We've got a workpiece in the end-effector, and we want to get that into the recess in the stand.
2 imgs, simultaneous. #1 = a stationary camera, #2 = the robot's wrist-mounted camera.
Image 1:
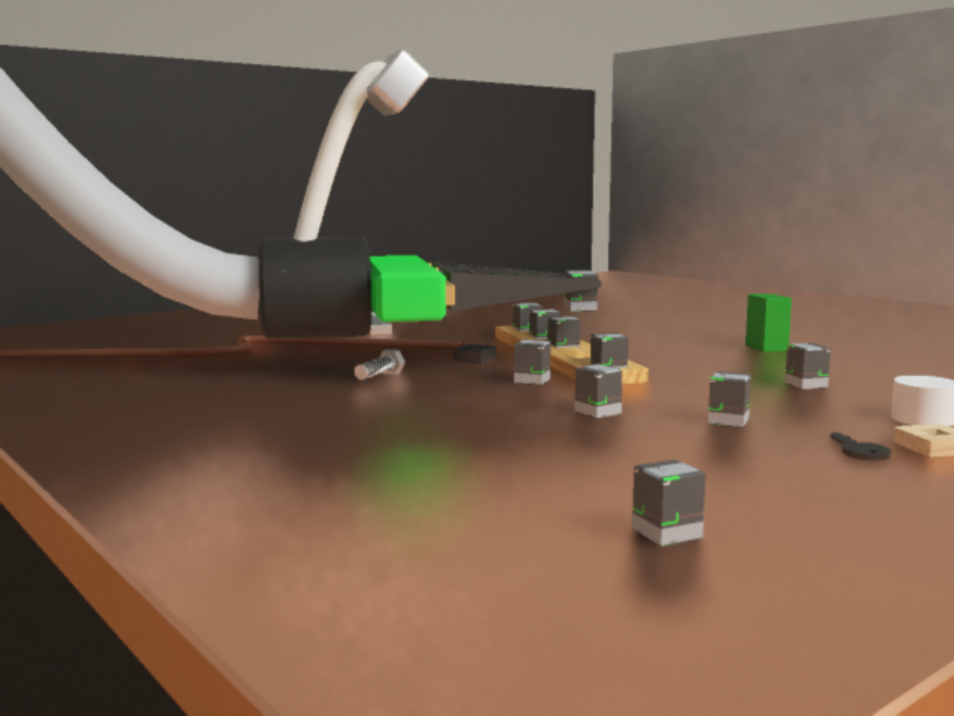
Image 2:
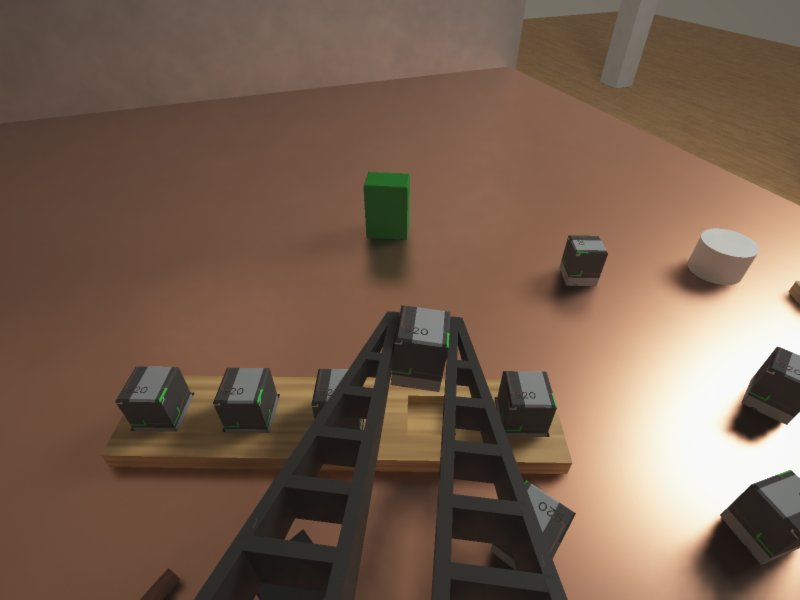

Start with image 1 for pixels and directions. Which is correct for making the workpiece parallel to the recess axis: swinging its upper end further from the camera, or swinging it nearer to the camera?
Further
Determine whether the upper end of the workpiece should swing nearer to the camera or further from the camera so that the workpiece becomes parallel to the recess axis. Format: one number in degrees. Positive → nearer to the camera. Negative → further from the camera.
-4.0
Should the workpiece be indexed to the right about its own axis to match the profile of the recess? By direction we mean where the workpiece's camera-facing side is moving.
Yes
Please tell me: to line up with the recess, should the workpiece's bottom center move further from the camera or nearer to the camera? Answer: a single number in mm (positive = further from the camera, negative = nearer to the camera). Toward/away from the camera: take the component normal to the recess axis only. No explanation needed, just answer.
-5.7
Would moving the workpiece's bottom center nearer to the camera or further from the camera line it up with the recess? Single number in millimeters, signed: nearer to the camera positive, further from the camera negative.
5.7
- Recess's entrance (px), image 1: x=584, y=354
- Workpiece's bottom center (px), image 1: x=579, y=308
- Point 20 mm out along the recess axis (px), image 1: x=585, y=326
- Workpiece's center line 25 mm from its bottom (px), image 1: x=581, y=273
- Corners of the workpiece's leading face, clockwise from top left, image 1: x=564, y=306, x=587, y=306, x=594, y=311, x=571, y=311
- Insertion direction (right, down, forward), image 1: [0.00, 0.98, 0.19]
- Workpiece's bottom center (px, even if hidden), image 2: x=416, y=371
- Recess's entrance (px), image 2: x=430, y=414
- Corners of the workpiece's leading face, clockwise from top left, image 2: x=398, y=352, x=439, y=358, x=436, y=391, x=392, y=385
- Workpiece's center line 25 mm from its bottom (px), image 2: x=423, y=325
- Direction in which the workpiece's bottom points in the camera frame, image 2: [-0.07, 0.75, 0.66]
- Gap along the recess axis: 31.0 mm
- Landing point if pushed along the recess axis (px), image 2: x=415, y=417
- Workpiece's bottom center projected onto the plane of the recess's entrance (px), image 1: x=578, y=352
